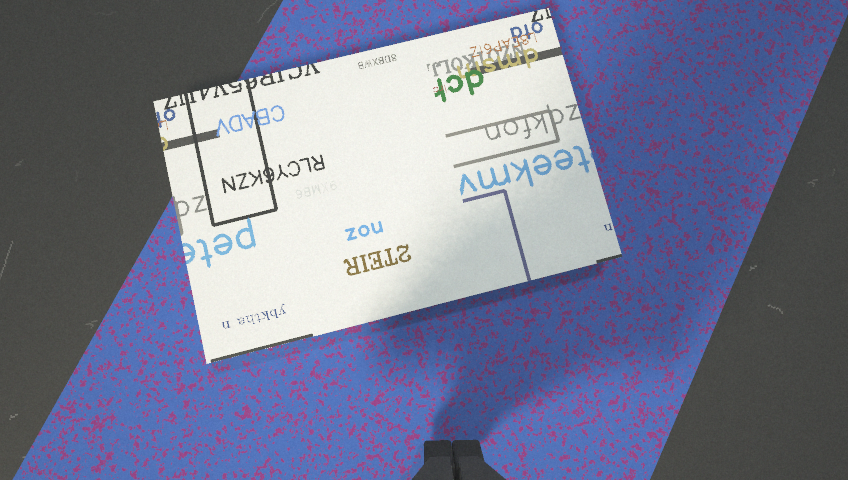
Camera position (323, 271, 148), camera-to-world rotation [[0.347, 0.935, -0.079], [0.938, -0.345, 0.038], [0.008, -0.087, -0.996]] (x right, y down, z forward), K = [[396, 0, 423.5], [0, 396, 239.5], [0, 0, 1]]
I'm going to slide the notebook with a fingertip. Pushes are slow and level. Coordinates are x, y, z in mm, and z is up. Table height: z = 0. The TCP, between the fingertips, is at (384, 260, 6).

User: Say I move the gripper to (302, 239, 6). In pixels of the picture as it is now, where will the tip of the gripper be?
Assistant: (315, 249)

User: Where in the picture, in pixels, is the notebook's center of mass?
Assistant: (386, 182)

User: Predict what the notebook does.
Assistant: It slides, and turns clockwise by about 20° (seen from above).

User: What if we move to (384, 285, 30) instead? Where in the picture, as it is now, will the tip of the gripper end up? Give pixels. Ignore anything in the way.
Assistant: (540, 457)

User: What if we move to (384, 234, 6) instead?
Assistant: (381, 478)
